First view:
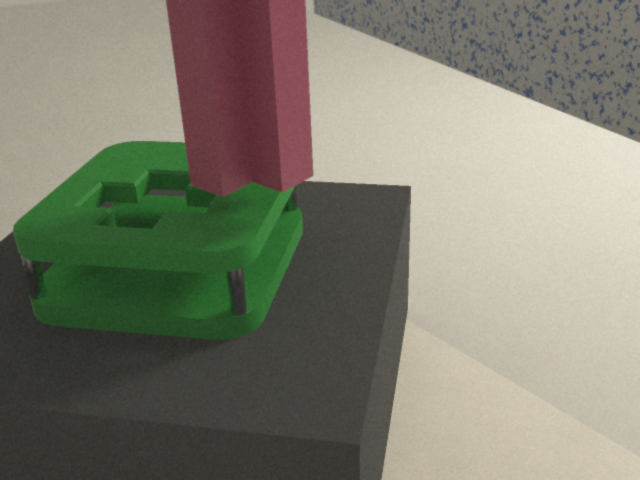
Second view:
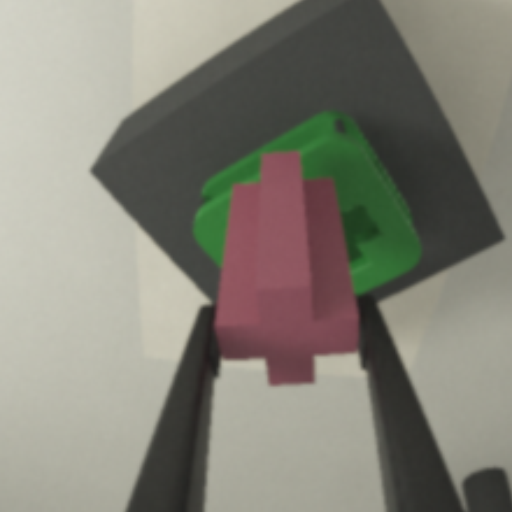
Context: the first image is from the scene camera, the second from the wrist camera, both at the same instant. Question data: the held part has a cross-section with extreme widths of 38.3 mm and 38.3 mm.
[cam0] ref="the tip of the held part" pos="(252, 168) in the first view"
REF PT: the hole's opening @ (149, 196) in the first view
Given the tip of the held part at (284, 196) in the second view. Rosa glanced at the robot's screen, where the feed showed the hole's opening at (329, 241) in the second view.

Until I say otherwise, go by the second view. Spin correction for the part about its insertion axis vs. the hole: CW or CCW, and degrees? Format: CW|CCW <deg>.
CCW 29.3

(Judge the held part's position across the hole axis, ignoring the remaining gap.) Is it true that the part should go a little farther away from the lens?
Yes

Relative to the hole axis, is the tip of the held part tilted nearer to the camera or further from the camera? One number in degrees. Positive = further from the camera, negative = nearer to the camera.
0.7

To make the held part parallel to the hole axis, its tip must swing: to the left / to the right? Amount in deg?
1.3° right

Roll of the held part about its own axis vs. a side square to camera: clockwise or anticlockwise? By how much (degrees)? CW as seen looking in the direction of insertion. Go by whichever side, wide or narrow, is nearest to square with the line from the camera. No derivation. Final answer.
2.6° anticlockwise
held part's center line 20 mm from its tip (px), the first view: (246, 107)
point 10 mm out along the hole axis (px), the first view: (145, 168)
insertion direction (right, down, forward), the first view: [0.03, 0.88, 0.47]
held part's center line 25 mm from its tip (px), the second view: (285, 232)
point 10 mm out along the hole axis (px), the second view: (330, 255)
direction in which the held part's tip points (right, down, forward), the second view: [-0.01, -0.53, 0.85]
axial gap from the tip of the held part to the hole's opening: 1.13 cm
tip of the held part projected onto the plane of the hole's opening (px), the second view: (284, 182)
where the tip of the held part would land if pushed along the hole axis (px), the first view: (254, 201)
